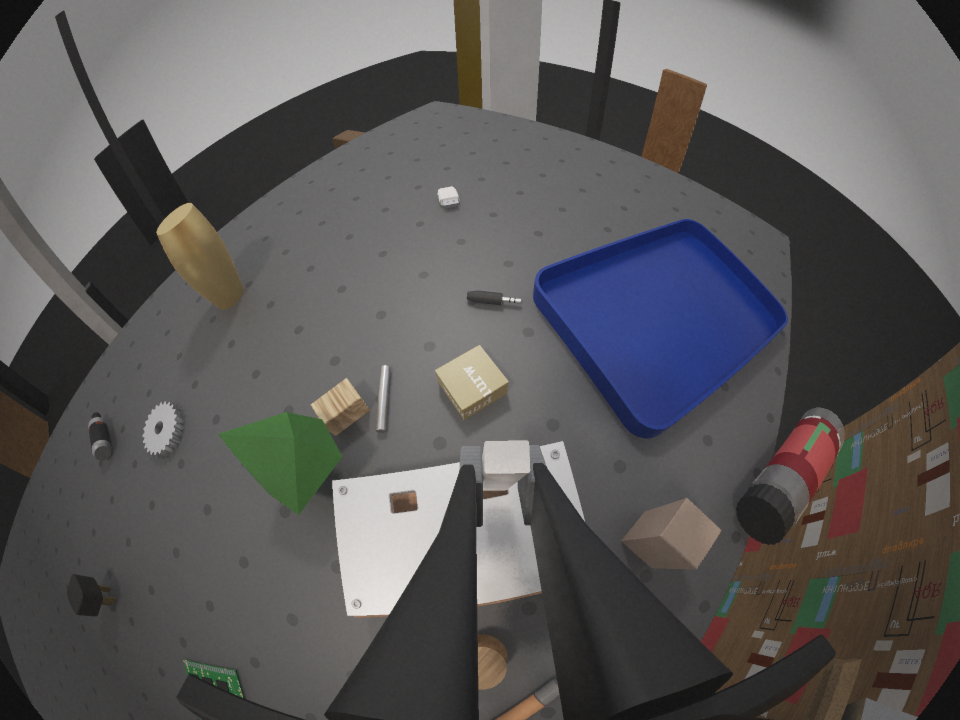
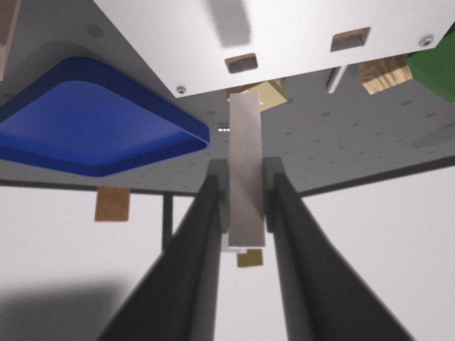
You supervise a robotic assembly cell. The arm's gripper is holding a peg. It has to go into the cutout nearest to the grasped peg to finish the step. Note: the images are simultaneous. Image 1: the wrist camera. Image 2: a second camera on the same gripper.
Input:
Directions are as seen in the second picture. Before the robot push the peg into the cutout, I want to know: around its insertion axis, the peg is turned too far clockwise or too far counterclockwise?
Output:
Too far clockwise
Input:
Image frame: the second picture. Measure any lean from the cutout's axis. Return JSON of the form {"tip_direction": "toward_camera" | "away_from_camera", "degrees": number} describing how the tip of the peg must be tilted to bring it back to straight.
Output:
{"tip_direction": "toward_camera", "degrees": 4.9}
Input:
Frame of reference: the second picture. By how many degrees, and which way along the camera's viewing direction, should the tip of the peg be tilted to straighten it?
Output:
4.9° toward the camera
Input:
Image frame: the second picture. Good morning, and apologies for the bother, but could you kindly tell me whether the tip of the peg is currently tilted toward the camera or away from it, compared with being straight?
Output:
Away
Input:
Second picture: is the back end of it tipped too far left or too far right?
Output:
left
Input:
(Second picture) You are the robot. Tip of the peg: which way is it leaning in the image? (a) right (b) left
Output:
a
